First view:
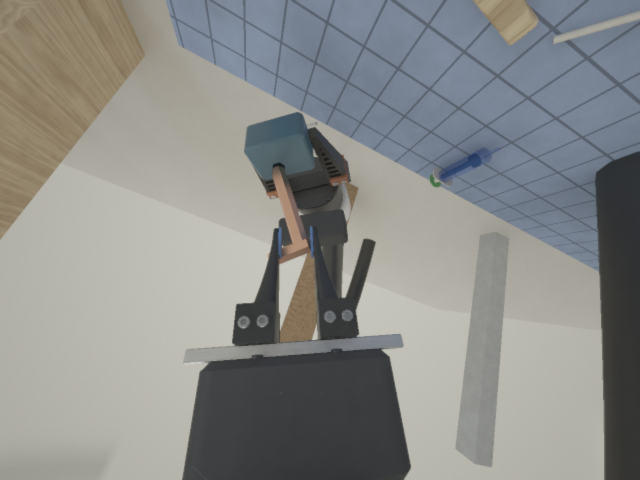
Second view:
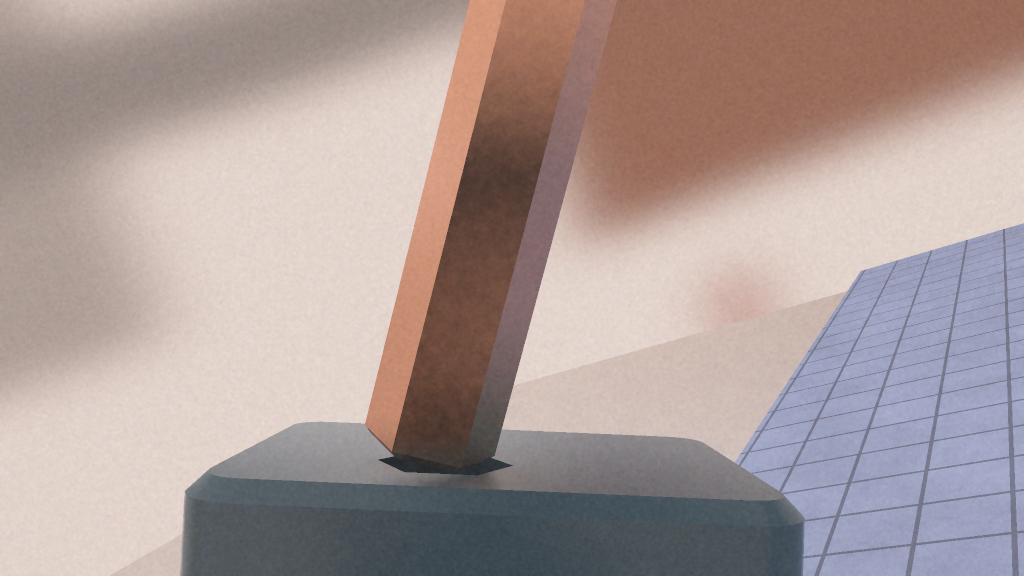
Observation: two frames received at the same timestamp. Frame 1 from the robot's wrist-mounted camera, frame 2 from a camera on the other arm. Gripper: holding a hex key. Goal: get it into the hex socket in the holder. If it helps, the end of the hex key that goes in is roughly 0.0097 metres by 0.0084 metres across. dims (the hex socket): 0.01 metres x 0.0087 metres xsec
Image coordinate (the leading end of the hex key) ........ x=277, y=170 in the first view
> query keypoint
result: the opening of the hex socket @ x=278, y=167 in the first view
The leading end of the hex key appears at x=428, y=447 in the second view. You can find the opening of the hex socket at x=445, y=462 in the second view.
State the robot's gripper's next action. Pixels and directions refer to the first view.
Swing the hex key's back end 15 deg left and 3 deg closer to the camera, pivoting on its tip. Roll it 3 deg clockwise, as seen from its back end. Shift the hex key 1 mm right and 1 mm closer to the camera. Then guide it straight in.

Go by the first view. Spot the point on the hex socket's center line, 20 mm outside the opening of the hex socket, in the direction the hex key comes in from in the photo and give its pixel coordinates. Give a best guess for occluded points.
x=278, y=190

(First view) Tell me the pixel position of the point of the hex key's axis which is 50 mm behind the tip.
x=297, y=232

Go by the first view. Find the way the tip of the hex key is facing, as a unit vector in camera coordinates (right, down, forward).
[-0.31, -0.89, 0.34]

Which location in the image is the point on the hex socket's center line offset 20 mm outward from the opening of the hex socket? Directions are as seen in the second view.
x=458, y=192

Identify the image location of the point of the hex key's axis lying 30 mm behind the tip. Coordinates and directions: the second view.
x=534, y=37

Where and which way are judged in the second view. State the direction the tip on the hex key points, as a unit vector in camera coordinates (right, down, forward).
[-0.25, 0.96, 0.12]

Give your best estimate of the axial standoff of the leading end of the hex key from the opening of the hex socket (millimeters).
1 mm

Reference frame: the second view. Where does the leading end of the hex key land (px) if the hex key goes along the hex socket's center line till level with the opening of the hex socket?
x=427, y=463

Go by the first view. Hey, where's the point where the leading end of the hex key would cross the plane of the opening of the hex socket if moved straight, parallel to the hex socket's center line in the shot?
x=277, y=168

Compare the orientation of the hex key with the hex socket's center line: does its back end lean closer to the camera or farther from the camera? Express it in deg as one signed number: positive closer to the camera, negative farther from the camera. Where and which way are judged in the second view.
+10

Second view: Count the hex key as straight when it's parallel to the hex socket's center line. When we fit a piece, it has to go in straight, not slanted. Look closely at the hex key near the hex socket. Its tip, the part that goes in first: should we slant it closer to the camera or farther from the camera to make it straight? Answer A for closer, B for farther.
A
